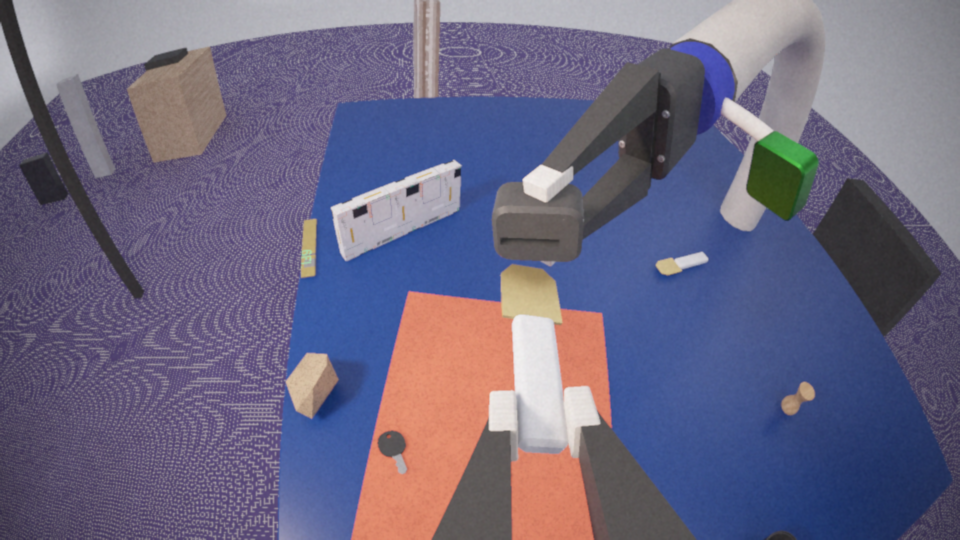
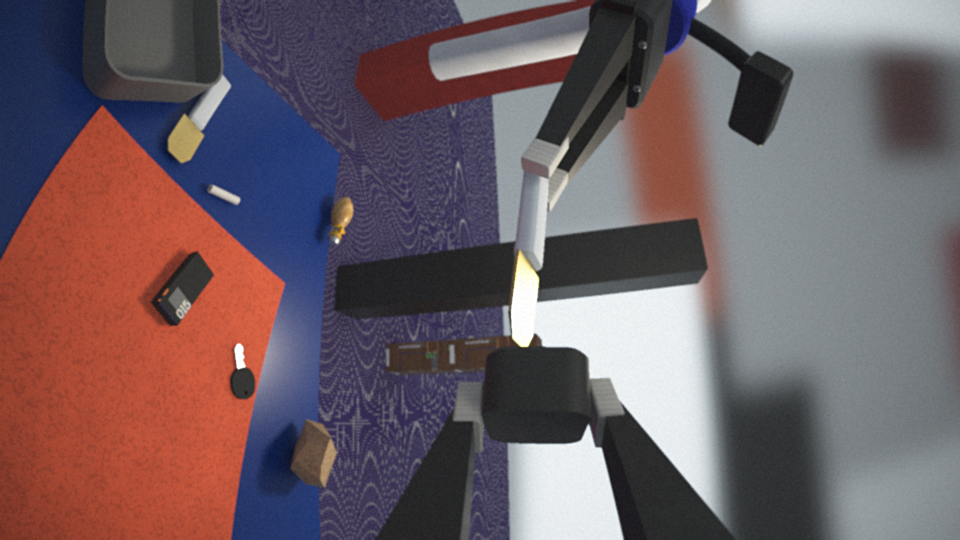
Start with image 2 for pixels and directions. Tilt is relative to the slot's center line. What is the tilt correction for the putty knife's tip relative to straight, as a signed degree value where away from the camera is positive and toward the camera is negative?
-9°
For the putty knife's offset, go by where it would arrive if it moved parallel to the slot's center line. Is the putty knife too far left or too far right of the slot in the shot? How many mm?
Left, 4.9 mm
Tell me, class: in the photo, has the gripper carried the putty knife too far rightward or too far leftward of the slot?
It has carried it too far leftward.
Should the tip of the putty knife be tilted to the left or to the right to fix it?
The tip should be tilted to the right.
